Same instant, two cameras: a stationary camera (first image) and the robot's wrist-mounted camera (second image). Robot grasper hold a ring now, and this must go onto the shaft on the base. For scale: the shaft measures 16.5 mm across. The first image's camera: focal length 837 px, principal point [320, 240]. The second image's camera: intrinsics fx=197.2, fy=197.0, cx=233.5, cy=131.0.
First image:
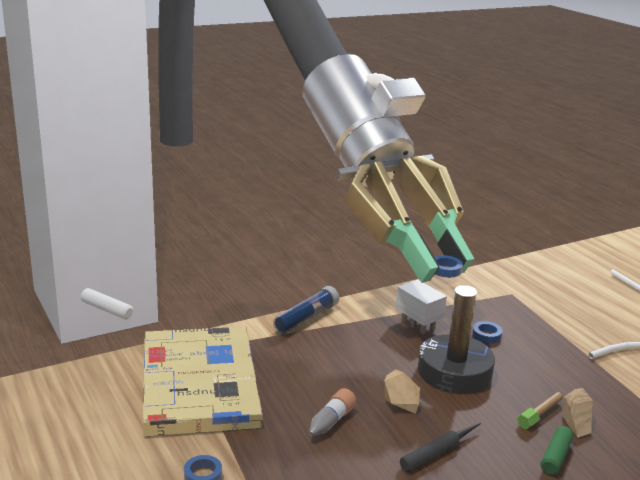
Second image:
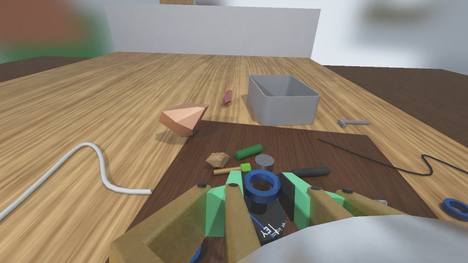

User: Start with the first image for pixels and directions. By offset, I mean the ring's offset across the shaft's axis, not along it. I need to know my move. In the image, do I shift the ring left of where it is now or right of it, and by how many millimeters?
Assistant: Right of it, 18 mm
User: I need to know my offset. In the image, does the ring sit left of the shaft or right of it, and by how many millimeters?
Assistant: Left of it, 18 mm
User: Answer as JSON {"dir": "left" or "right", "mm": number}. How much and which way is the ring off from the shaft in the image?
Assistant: {"dir": "left", "mm": 18}
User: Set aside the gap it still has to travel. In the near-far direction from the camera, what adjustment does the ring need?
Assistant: Move it nearer the camera.
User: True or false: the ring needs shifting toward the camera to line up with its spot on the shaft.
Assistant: True
